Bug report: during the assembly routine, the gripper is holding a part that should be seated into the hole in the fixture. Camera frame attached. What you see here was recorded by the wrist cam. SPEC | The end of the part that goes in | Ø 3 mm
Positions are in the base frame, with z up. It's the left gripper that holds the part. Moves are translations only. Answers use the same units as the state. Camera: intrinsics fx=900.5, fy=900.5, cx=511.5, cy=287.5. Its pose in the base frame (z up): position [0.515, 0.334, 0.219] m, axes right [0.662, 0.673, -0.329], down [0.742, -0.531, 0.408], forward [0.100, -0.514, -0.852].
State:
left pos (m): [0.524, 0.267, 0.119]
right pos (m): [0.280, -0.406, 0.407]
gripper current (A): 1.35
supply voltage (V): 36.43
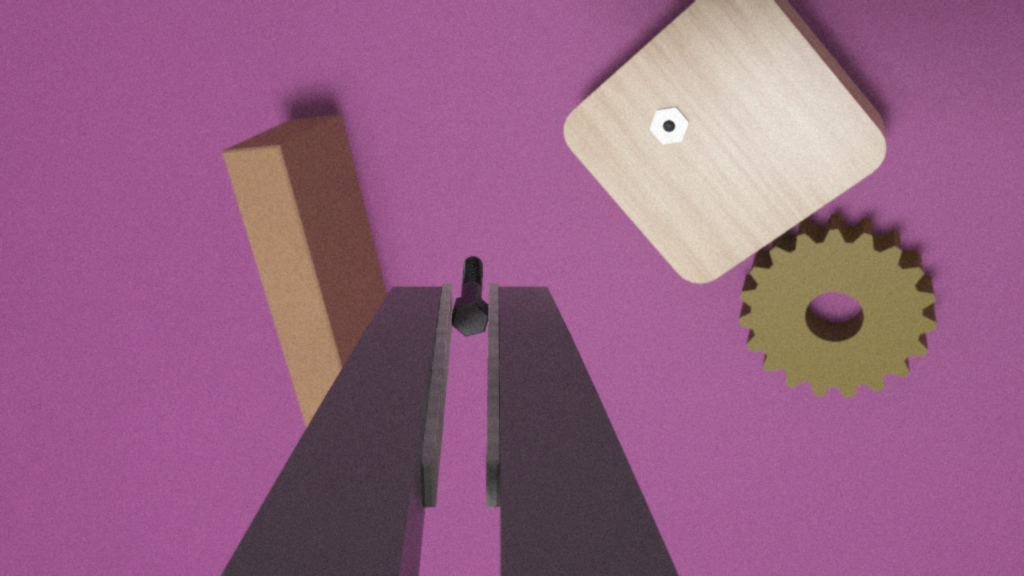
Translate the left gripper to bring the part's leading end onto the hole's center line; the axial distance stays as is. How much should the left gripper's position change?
[0.010, 0.009, 0.000]
